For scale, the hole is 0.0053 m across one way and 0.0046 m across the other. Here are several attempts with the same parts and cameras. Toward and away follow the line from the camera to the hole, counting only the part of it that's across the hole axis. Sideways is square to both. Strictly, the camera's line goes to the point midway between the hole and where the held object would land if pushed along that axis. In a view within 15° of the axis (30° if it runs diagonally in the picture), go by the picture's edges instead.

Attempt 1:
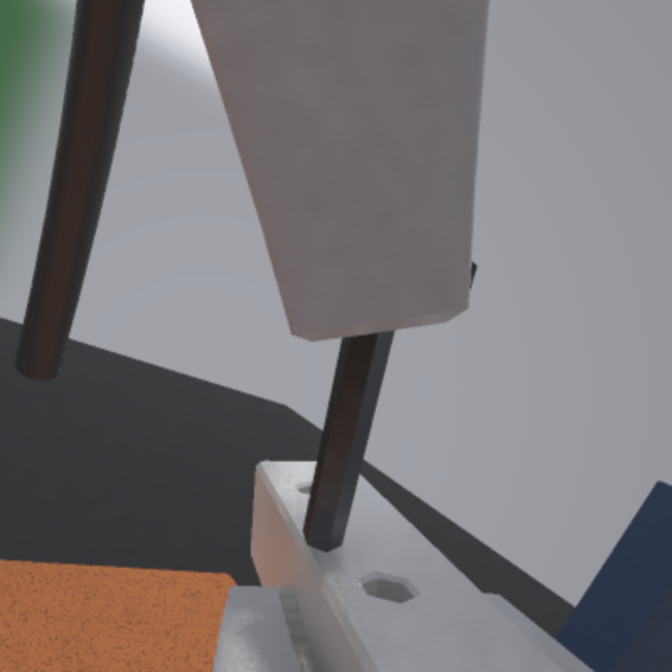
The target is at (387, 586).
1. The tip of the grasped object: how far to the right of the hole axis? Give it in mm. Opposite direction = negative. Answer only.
-7

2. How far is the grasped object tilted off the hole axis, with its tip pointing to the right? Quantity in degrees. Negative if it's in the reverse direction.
-7

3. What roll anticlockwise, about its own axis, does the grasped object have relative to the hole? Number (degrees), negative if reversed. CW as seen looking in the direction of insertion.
0

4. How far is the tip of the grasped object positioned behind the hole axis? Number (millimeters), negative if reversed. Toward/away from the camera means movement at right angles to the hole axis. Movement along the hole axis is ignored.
7
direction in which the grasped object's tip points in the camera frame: [-0.08, 0.89, 0.45]

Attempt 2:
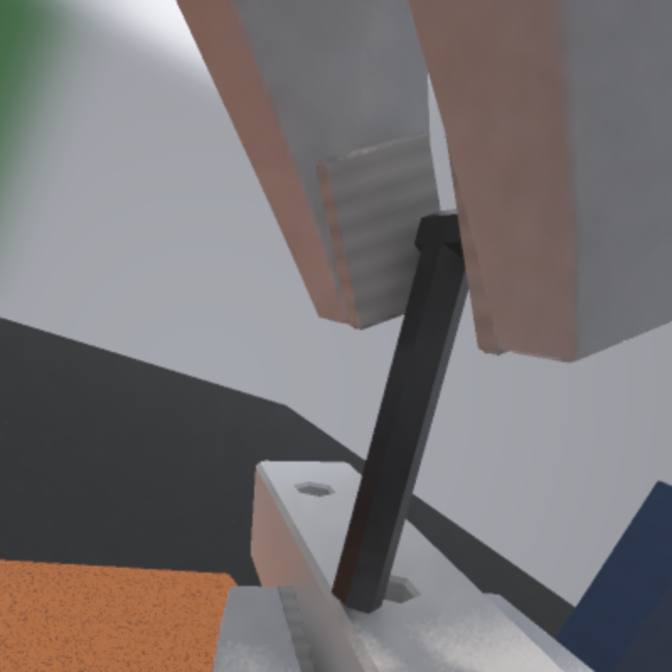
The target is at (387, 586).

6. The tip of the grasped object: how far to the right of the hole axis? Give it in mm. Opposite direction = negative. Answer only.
-3

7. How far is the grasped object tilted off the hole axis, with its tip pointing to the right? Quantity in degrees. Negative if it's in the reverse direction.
-9

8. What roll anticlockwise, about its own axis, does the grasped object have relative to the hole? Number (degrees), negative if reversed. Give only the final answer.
15

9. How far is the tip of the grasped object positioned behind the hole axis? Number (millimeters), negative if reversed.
-5
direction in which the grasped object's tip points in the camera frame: [-0.22, 0.97, 0.12]

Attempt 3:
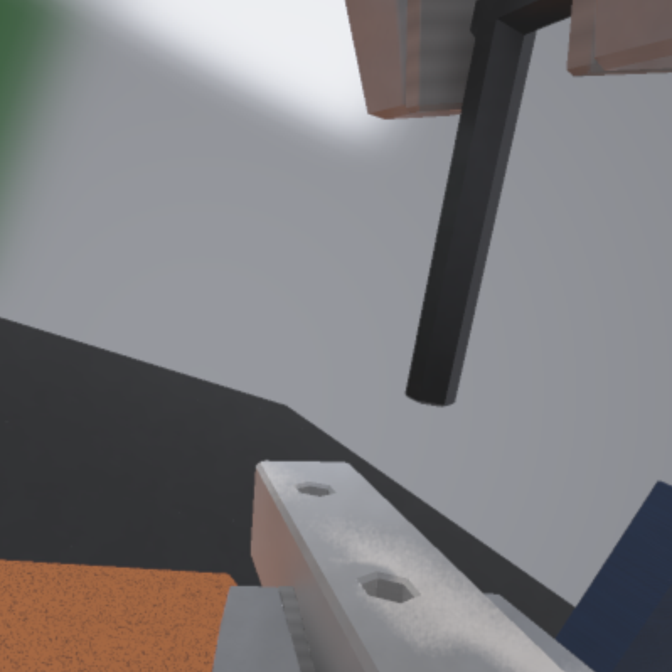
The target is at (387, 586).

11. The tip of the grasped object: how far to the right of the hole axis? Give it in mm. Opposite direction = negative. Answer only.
2

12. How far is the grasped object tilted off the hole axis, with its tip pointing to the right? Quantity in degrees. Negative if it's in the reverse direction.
-5

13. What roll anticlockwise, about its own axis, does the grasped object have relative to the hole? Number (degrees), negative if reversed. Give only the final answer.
10

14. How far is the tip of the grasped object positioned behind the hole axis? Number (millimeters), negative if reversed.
3
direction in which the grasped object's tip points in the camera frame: [-0.11, 0.96, 0.24]

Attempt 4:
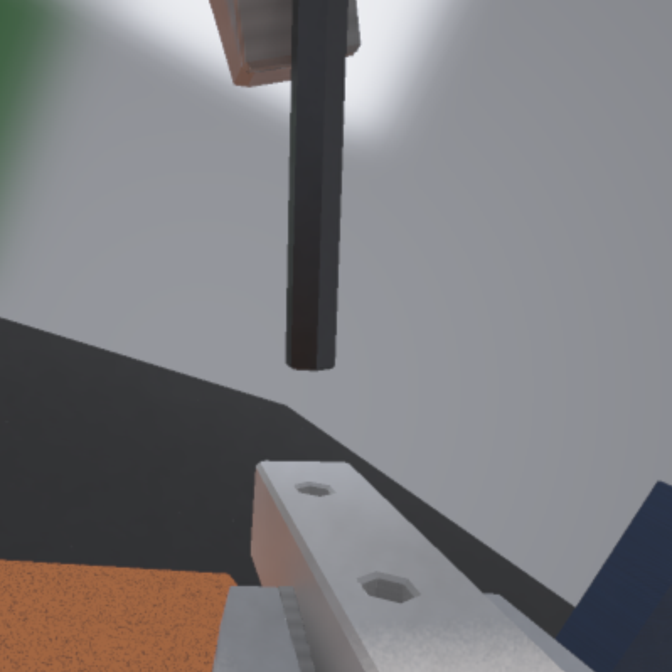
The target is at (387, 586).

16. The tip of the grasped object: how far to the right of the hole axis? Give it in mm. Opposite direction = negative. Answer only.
-9

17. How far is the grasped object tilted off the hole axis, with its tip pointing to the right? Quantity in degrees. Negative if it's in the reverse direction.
3

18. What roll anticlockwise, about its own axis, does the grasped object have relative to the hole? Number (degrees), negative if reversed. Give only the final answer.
0

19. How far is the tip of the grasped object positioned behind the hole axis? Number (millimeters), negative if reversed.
-3
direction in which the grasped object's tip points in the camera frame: [0.01, 0.98, 0.20]
